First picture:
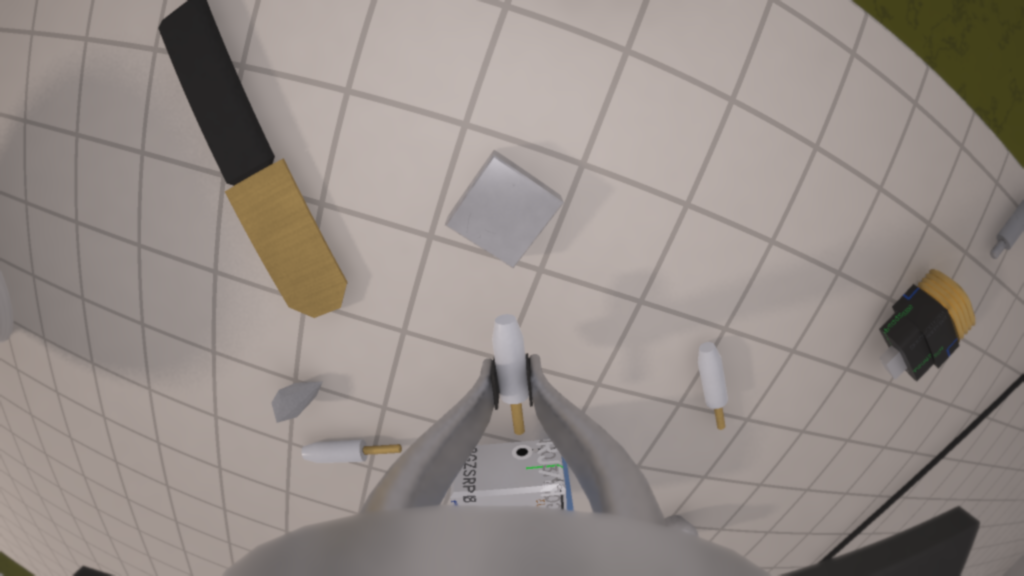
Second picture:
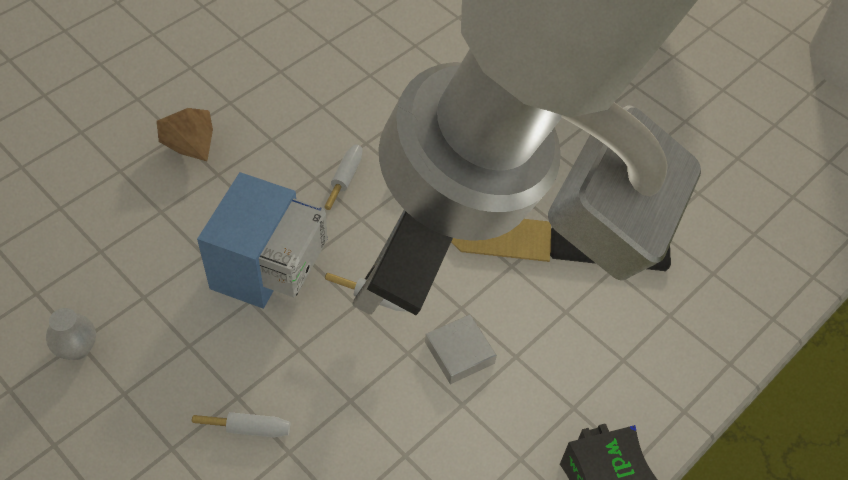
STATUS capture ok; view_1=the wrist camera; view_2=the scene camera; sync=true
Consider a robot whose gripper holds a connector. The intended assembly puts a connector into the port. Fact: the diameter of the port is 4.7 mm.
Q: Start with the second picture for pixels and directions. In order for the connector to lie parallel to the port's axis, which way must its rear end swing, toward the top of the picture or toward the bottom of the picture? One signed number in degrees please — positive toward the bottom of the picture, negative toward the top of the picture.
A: 0
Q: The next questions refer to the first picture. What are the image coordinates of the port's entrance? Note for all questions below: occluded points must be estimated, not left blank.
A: (522, 452)
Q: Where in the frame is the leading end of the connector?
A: (519, 432)
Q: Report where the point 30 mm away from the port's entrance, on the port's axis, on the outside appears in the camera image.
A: (514, 391)
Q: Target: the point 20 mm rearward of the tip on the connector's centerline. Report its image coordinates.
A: (514, 390)
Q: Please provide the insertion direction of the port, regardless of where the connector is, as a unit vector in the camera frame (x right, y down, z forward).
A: [0.10, 0.89, 0.44]
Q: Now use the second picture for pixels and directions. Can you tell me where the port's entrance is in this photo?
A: (307, 269)
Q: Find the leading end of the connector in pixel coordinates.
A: (325, 275)
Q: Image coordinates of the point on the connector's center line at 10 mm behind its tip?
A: (343, 281)
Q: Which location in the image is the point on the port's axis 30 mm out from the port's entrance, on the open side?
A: (360, 287)
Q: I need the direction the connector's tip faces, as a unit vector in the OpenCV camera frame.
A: [-0.93, -0.32, 0.17]
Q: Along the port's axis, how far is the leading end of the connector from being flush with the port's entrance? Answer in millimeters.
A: 11 mm
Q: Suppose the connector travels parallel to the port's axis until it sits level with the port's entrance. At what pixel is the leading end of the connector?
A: (307, 269)
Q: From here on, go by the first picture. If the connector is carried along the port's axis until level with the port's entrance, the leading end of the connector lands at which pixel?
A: (522, 452)
